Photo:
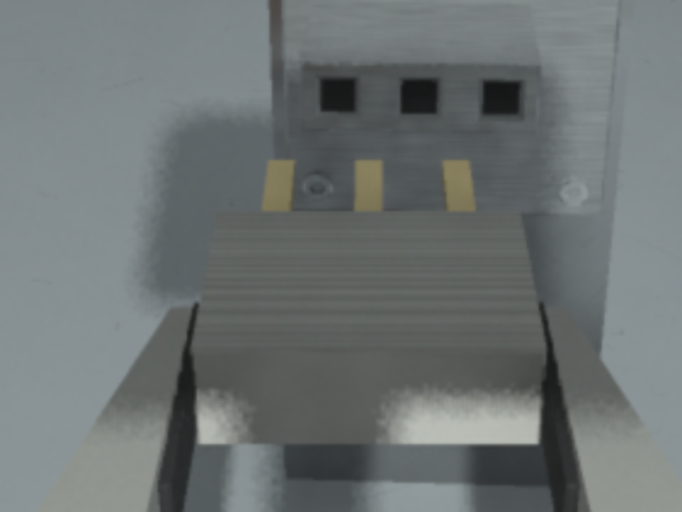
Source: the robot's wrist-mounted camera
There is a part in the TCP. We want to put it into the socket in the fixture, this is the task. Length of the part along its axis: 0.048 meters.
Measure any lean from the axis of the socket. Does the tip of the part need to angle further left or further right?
Further right

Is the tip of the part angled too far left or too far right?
Too far left

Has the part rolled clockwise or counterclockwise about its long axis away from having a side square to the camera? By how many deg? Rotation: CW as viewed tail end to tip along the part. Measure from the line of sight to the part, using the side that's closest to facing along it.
0°

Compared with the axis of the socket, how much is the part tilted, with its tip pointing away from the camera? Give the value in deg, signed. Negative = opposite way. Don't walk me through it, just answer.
-3

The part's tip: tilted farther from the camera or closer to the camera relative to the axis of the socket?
closer

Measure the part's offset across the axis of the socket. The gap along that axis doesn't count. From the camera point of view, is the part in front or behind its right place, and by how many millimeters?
Behind, 5 mm

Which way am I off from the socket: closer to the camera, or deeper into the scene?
Deeper into the scene.

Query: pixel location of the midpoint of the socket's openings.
(419, 99)

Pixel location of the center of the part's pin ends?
(368, 171)

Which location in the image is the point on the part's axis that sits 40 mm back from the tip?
(368, 354)

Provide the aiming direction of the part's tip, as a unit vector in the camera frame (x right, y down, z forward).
[0.00, -0.47, 0.88]

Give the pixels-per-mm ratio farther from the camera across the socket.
6.2

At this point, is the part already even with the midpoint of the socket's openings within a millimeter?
no

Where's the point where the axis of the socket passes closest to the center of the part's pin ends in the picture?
(418, 142)

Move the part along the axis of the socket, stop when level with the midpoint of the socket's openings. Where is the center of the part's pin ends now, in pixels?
(372, 126)
